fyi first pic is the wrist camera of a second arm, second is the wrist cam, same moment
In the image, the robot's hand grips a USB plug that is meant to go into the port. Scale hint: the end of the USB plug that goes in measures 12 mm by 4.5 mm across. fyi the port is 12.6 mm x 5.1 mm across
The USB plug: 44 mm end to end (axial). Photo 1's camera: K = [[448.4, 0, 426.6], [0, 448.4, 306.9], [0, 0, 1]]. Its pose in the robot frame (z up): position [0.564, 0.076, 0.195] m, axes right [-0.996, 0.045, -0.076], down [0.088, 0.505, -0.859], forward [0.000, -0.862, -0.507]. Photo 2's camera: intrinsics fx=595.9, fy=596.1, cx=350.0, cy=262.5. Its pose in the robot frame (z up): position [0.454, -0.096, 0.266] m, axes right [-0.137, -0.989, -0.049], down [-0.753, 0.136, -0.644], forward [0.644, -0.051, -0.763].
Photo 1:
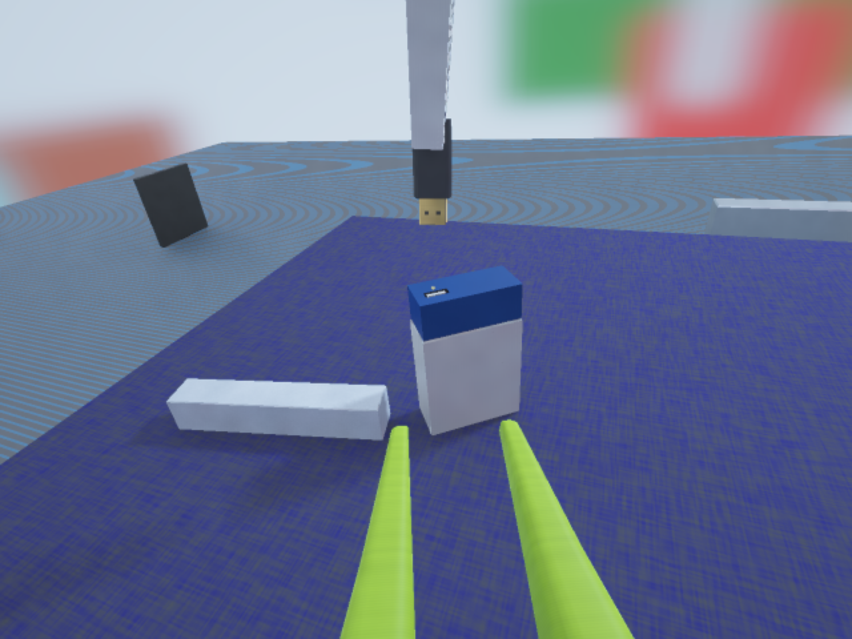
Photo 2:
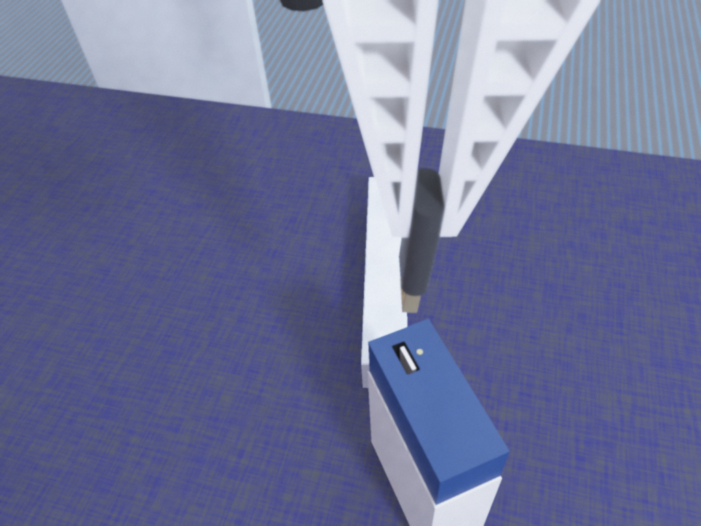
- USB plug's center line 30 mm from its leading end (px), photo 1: [432, 155]
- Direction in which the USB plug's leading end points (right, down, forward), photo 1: [0.02, 0.90, 0.44]
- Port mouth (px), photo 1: [436, 293]
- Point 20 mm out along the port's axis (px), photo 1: [433, 256]
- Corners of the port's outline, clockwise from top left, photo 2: [391, 345], [404, 340], [420, 369], [407, 375]
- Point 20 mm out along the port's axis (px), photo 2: [407, 324]

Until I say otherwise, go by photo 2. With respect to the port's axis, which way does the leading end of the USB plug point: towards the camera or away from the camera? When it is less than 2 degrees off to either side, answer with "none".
Away

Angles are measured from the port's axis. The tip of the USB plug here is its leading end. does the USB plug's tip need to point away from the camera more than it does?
no
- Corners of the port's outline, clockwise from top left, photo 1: [422, 293], [446, 288], [450, 292], [425, 297]
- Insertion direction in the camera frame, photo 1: [0.08, 0.86, 0.51]

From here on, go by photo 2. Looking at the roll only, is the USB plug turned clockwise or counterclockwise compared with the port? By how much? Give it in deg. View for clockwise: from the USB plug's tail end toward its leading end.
Clockwise, 22 degrees

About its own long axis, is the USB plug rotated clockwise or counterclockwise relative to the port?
Clockwise
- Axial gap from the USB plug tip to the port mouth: 36.3 mm
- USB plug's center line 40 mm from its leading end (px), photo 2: [425, 204]
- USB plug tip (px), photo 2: [408, 296]
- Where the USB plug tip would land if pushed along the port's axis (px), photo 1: [438, 293]
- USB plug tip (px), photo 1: [433, 223]
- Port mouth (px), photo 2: [405, 357]
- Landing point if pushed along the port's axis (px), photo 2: [405, 359]
